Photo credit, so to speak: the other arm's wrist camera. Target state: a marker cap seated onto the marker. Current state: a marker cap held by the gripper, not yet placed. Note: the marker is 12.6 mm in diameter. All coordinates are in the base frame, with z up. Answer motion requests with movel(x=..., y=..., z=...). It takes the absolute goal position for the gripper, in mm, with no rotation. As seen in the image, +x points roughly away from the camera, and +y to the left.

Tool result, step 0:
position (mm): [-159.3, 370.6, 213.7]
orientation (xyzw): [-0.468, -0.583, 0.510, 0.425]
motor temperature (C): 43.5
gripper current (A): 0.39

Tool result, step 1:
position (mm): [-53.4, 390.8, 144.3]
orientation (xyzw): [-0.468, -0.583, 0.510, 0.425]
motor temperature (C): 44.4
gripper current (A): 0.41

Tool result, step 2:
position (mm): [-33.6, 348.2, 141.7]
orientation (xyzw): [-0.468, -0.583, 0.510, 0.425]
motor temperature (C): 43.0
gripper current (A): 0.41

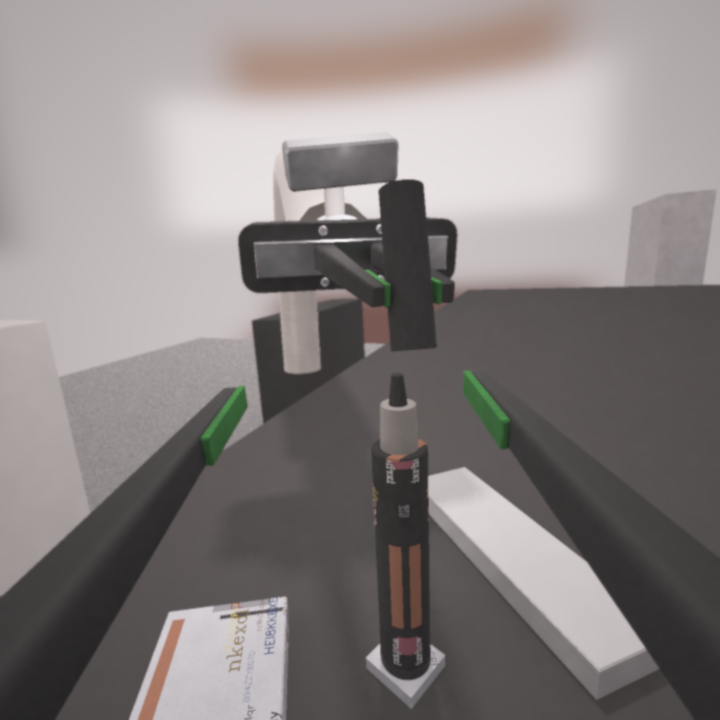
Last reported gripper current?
0.41 A

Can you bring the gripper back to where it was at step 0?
movel(x=-159.3, y=370.6, z=213.7)

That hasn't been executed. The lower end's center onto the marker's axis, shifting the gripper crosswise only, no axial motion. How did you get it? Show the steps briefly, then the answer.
Now at [-33.6, 348.2, 141.7]
Move by [-11.2, 6.6, 0.0]
x: -33.6 - 11.2 = -44.8
y: 348.2 + 6.6 = 354.8
z: 141.7 + 0.0 = 141.7
=> movel(x=-44.8, y=354.8, z=141.7)
